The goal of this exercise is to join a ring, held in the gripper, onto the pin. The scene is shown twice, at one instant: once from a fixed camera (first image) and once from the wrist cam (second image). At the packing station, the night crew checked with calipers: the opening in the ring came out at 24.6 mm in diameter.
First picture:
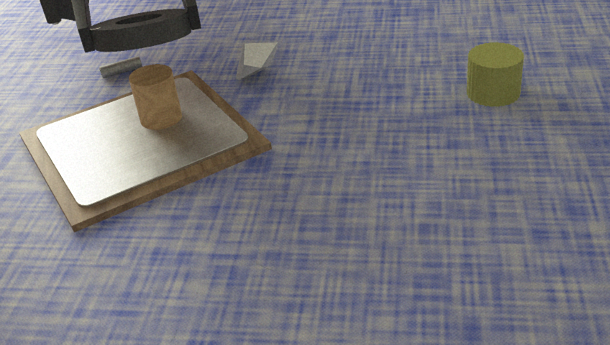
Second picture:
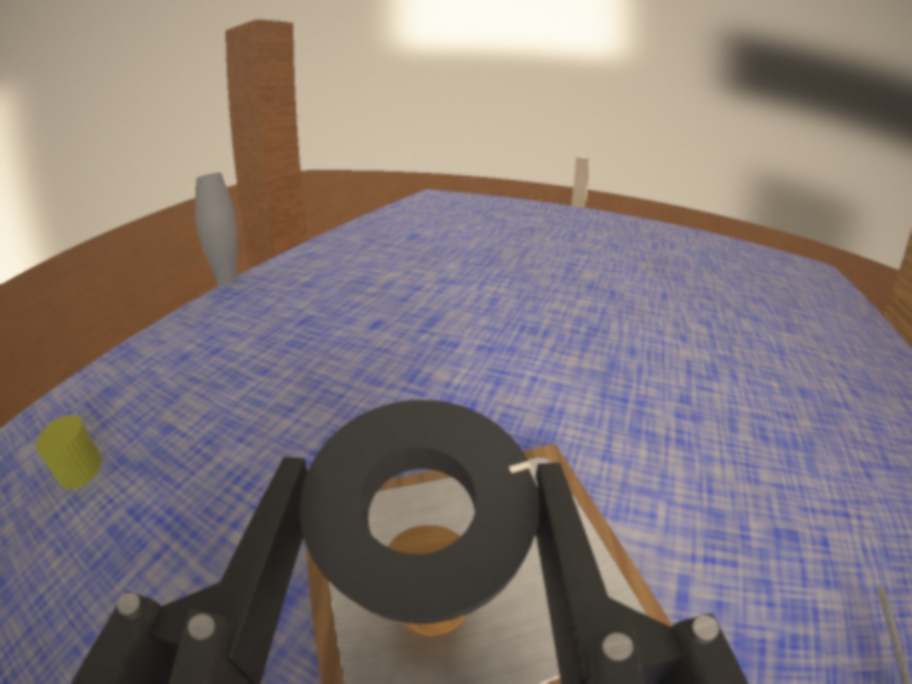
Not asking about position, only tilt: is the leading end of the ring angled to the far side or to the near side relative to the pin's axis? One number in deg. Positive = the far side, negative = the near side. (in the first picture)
-16.1
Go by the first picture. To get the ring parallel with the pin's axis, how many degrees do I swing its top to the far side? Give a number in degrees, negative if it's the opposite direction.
-16.1
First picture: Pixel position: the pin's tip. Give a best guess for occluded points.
(150, 74)
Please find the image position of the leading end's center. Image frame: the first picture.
(143, 39)
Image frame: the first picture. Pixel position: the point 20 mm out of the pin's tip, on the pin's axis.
(142, 41)
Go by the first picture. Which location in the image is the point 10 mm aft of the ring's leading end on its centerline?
(139, 21)
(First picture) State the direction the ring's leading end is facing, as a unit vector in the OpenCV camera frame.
[0.15, 0.92, 0.36]
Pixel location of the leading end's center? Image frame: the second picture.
(421, 515)
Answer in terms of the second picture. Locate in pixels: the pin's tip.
(428, 559)
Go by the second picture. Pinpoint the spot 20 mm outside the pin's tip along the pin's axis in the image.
(425, 517)
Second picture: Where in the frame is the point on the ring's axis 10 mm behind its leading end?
(417, 500)
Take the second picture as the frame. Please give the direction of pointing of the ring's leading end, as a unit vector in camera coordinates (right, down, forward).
[0.01, 0.68, 0.73]
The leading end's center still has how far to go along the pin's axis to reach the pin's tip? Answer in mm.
20.7 mm
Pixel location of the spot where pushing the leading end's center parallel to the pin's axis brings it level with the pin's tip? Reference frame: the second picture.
(424, 560)
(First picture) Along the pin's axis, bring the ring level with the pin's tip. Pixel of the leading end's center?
(152, 74)
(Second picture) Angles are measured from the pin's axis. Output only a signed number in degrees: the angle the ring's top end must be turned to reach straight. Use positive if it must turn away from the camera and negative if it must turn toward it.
16.0
